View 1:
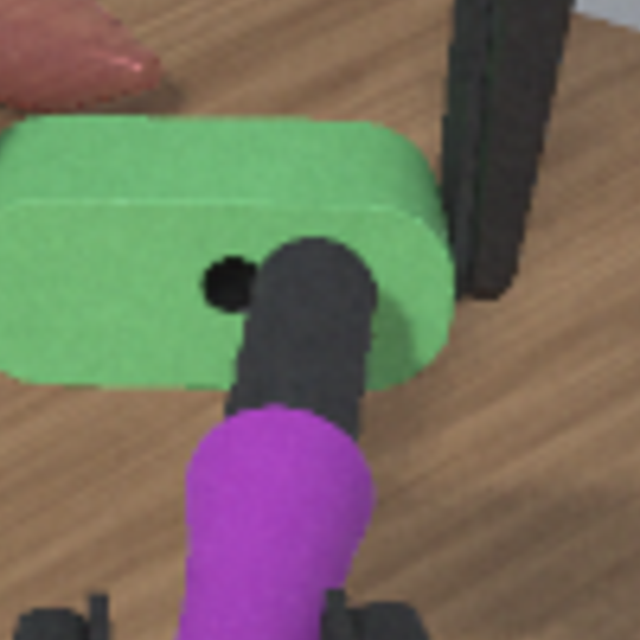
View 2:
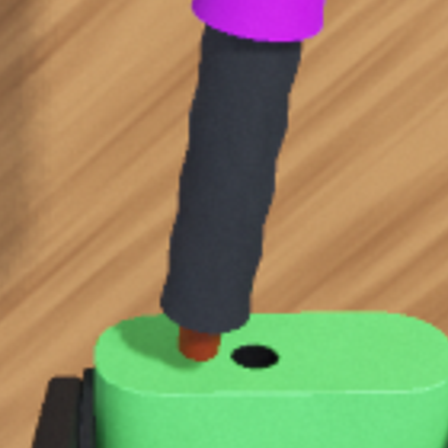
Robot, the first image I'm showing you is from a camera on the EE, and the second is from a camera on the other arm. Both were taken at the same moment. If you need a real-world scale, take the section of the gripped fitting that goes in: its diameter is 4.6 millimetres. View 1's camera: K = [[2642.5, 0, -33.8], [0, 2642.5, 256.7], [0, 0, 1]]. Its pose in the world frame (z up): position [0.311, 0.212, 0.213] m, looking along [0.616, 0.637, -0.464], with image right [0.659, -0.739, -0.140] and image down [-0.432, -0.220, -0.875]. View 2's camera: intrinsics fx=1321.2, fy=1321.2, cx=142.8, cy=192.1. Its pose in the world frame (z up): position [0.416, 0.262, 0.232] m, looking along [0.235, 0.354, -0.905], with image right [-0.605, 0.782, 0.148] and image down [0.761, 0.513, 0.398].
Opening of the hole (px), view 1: (233, 285)
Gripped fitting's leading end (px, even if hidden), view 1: (319, 266)
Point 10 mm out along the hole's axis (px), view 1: (236, 347)
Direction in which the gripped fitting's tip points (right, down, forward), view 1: [0.19, -0.38, 0.90]
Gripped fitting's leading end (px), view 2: (197, 349)
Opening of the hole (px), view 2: (255, 356)
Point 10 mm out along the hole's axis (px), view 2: (258, 276)
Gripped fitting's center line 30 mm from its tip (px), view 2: (241, 98)
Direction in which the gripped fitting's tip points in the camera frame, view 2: [-0.12, 0.87, 0.48]
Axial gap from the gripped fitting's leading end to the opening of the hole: 3.2 mm
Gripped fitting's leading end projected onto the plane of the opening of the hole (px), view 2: (197, 374)
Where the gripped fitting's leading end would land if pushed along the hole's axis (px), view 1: (317, 248)
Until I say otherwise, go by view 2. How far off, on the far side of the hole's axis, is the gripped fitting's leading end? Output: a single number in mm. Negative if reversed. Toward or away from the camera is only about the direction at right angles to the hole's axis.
-4.2
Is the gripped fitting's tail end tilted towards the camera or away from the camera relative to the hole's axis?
Towards
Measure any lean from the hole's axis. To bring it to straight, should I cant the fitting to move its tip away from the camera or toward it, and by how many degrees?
Tip toward the camera, 5°
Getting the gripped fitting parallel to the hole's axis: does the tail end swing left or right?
Left
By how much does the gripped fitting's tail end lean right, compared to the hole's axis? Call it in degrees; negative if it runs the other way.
8
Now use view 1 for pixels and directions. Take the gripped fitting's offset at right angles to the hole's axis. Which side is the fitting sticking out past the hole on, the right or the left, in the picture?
right
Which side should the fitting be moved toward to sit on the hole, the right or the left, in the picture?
left
